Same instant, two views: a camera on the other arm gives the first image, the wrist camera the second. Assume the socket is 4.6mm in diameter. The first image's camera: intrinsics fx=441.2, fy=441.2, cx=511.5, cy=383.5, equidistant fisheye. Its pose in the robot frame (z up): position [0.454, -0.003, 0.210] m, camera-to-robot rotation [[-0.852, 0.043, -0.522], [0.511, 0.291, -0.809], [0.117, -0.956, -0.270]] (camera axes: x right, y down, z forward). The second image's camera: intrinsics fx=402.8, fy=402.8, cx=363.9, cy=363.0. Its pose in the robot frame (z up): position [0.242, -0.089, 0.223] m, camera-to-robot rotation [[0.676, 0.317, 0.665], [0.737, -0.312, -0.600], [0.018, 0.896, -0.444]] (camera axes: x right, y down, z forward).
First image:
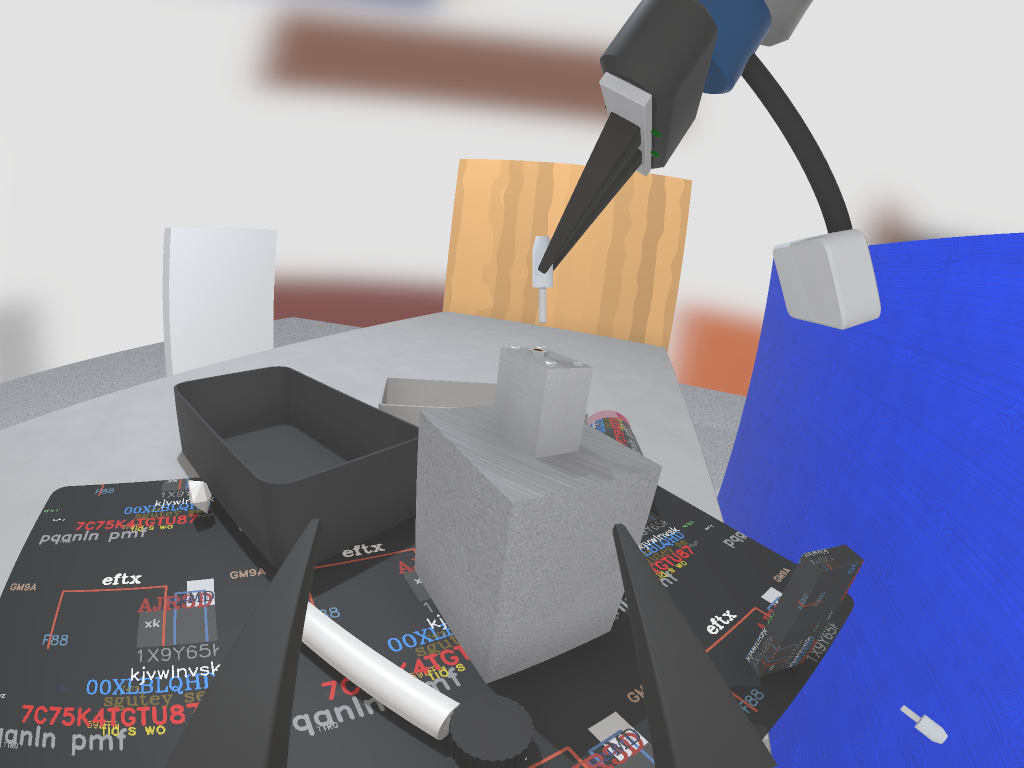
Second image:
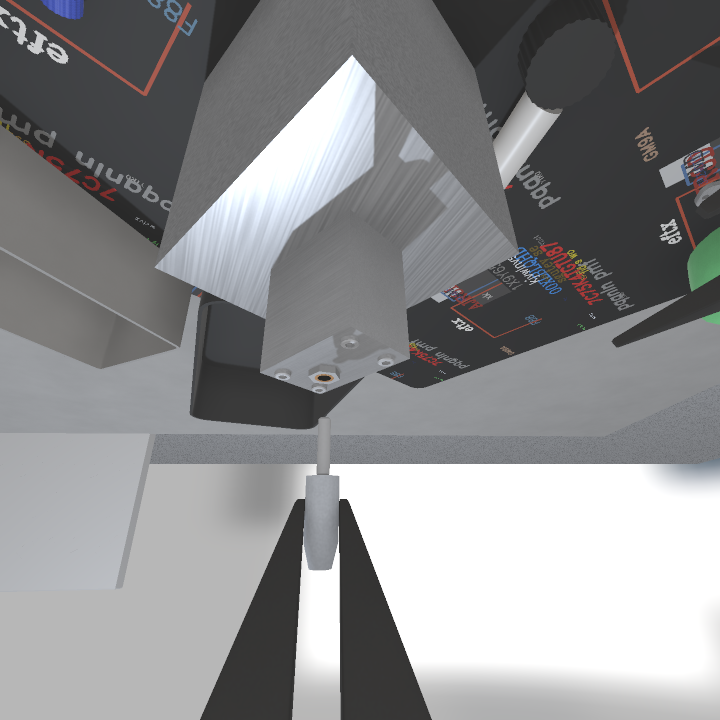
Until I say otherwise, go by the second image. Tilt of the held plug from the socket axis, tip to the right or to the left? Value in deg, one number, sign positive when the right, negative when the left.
0

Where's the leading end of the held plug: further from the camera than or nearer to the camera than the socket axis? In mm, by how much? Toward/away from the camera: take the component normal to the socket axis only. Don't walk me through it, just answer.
0.6 mm nearer

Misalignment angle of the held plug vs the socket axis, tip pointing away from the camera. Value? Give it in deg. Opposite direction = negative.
-7

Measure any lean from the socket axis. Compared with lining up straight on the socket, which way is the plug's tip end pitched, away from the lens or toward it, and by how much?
Toward the lens, 7°
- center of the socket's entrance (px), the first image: (538, 350)
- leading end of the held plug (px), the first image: (542, 323)
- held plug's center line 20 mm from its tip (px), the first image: (542, 283)
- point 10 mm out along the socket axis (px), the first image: (540, 330)
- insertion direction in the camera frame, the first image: [-0.12, 0.96, 0.27]
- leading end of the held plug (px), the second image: (324, 417)
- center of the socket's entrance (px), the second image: (324, 378)
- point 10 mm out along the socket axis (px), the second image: (323, 406)
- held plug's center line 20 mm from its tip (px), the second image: (322, 482)
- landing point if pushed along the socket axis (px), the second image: (325, 377)
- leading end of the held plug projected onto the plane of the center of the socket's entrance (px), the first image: (538, 350)
